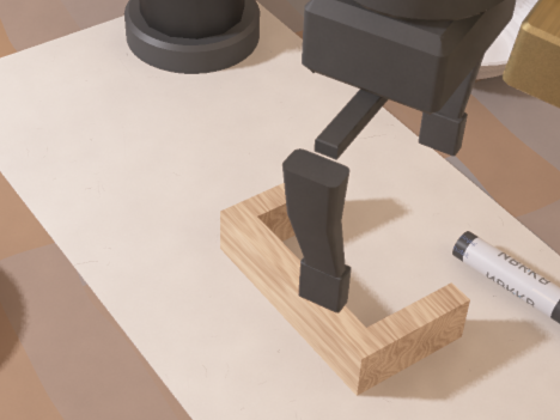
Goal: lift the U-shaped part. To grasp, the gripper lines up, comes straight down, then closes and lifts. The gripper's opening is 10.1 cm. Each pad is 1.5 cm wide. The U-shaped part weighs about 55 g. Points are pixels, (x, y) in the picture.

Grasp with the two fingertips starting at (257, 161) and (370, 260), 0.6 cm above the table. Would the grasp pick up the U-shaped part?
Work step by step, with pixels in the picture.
Way in: clear.
The fingers overlap it by 2.2 cm from their tips.
Width at the pads: 1.4 cm
Once gripped, the pads press on it head-on.
Weight: about 55 g
Center of mass: (322, 281), 6.4 cm horizontally from the middle of where it's gripped
The pads can hold that.
Answer: Yes.
